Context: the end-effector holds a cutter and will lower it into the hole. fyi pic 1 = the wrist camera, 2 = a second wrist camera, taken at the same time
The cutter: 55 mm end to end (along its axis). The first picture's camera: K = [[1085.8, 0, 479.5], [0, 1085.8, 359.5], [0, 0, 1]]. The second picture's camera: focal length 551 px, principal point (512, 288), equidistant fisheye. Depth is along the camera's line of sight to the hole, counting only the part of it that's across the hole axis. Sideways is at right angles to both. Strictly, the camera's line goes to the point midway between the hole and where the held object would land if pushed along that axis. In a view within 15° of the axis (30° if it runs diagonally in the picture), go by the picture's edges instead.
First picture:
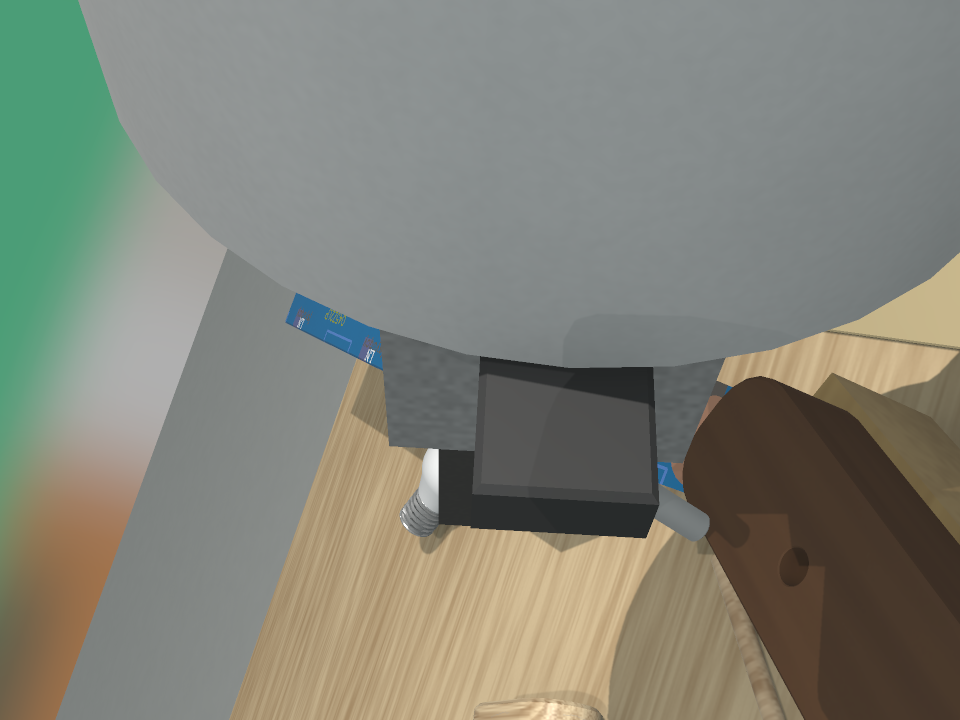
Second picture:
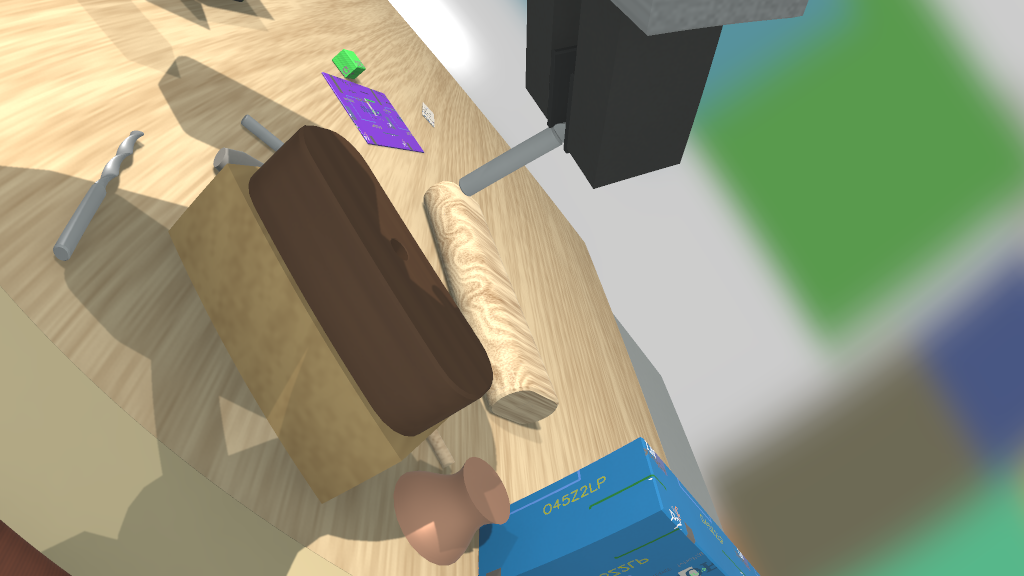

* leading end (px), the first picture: (700, 528)
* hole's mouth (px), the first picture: (792, 566)
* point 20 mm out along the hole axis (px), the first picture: (696, 533)
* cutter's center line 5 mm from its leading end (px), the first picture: (675, 513)
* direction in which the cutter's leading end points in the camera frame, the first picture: [0.79, 0.50, 0.36]
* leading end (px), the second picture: (463, 188)
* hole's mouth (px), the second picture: (400, 249)
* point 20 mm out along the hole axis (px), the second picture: (465, 199)
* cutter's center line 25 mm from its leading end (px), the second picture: (560, 133)
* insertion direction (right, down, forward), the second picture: [-0.80, 0.54, 0.27]
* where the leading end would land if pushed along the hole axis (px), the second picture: (392, 243)
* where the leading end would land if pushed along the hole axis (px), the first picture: (806, 564)

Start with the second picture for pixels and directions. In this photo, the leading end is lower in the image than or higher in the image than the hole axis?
higher

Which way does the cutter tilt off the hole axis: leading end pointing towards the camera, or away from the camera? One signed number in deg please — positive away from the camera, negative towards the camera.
10

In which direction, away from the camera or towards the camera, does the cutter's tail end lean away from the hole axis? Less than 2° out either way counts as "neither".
towards

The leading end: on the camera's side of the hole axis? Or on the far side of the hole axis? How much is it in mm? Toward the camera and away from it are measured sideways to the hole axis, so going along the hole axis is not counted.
camera's side, 2 mm

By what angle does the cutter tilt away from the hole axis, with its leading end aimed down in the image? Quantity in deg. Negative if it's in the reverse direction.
-6

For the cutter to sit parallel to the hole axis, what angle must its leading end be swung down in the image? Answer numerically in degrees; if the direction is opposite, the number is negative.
6

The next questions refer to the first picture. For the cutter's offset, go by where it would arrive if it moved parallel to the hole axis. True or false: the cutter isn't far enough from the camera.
True

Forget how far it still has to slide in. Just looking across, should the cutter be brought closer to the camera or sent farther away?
farther away
